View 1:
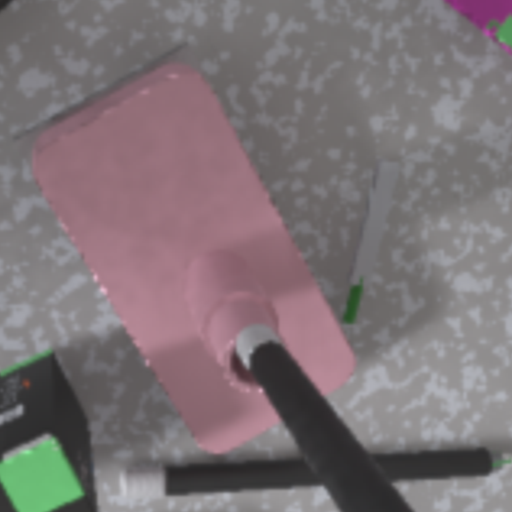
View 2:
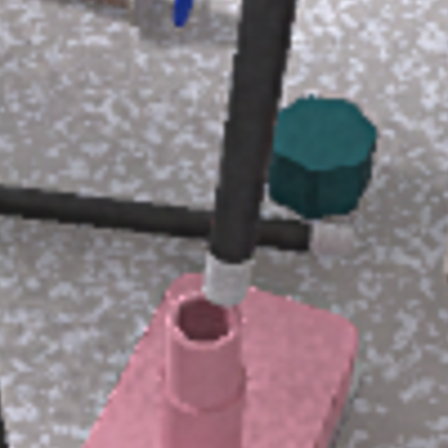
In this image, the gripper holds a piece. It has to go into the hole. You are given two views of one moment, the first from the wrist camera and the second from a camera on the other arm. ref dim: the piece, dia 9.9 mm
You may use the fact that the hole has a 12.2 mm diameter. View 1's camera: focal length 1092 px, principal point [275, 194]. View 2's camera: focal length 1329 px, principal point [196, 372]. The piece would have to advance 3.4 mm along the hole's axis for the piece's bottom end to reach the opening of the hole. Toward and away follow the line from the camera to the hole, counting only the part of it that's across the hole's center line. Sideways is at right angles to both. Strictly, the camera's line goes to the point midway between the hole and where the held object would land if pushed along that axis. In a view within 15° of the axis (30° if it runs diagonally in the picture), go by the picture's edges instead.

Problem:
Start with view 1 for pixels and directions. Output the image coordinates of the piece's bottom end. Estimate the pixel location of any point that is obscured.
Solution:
[255, 342]
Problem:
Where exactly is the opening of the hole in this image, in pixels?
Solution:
[256, 361]
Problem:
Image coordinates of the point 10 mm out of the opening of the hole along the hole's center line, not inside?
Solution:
[264, 378]
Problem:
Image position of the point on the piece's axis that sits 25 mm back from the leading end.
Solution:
[280, 377]
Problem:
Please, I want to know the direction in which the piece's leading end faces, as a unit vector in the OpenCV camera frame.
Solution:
[-0.23, -0.18, 0.96]
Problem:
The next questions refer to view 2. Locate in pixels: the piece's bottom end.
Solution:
[224, 292]
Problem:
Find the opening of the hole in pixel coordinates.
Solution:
[204, 319]
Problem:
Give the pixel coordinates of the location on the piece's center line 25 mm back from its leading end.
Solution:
[237, 210]
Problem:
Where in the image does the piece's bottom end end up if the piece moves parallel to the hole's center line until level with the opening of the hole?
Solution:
[223, 302]
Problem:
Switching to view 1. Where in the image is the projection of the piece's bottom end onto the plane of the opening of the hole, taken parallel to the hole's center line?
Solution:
[252, 337]
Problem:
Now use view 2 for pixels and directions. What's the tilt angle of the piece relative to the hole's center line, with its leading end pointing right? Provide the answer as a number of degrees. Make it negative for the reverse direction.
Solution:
-4
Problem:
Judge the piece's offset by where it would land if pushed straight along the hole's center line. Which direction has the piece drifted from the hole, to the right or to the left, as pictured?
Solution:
It has drifted to the right.
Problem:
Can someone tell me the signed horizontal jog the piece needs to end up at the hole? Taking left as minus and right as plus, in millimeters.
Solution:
-4.0 mm
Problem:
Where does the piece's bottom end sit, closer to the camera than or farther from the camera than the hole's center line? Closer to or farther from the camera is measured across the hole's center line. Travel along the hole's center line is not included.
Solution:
farther
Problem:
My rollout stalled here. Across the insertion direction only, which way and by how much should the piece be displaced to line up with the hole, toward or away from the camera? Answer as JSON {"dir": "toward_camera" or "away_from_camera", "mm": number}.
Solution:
{"dir": "toward_camera", "mm": 5.1}
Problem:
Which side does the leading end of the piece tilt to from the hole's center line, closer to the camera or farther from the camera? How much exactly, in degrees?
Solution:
2 deg closer
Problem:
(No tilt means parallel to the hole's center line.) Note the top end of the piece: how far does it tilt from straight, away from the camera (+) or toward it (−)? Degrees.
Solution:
2°
